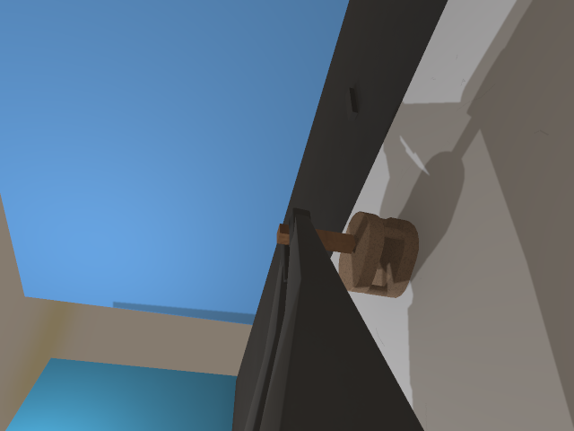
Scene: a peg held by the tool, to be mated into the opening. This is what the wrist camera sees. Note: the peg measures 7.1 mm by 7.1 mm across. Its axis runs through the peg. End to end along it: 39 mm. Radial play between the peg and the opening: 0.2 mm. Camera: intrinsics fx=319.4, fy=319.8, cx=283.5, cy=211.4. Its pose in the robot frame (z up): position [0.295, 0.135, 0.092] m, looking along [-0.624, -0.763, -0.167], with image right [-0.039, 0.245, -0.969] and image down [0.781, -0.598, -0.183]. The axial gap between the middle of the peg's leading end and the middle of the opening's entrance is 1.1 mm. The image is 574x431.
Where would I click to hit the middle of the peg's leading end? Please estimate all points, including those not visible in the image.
(351, 244)

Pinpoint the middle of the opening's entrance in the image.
(354, 243)

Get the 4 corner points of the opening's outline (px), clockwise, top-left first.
(353, 234), (358, 239), (354, 252), (350, 247)

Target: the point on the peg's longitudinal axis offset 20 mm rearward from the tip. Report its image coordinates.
(315, 238)

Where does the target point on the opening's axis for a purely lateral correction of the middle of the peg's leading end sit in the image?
(352, 243)

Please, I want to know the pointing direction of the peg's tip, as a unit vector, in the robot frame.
[-0.02, 0.02, -1.00]

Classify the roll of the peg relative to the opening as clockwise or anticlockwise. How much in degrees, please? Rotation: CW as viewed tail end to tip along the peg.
Hard to tell from this view: probably between 39° clockwise and 5° clockwise. I'd look again from closer, or from another side.

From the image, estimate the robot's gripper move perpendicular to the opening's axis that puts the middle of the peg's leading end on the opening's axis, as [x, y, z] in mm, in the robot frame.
[-0.5, 0.3, 0.0]

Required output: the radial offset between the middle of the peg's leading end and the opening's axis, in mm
0.6
